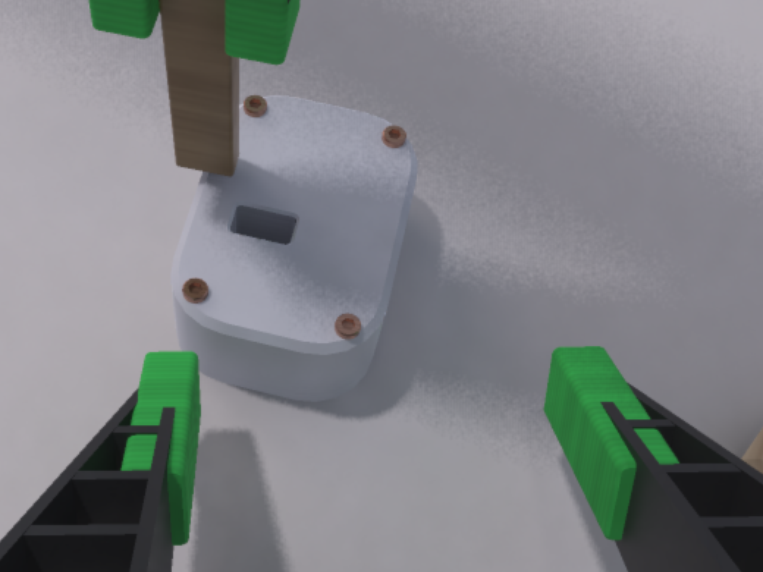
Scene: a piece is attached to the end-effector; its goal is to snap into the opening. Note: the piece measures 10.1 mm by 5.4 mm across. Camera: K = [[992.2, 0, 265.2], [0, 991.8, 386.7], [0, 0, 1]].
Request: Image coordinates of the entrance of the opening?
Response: (263, 223)

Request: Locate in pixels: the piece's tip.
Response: (207, 159)

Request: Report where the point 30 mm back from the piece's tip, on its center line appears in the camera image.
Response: (201, 34)

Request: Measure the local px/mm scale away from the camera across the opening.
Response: 5.0

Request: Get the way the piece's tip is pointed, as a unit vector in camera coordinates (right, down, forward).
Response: [-0.02, 0.38, 0.92]

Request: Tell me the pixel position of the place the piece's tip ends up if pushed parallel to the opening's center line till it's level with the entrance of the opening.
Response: (207, 164)

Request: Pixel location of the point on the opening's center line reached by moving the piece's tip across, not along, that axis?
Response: (263, 218)

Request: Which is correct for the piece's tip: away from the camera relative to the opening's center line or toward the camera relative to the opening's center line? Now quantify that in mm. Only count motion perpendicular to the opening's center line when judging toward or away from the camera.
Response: Away, 11.7 mm

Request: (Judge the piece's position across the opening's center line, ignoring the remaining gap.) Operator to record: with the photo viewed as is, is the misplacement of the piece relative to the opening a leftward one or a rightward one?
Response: Leftward

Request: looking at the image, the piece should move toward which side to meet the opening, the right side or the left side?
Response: the right side

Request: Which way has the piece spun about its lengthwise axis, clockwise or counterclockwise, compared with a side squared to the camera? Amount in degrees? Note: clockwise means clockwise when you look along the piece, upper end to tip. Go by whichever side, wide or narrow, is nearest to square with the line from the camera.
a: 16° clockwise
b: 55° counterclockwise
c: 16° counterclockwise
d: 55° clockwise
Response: a

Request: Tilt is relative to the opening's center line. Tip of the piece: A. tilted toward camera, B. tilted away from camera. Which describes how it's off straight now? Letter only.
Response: B
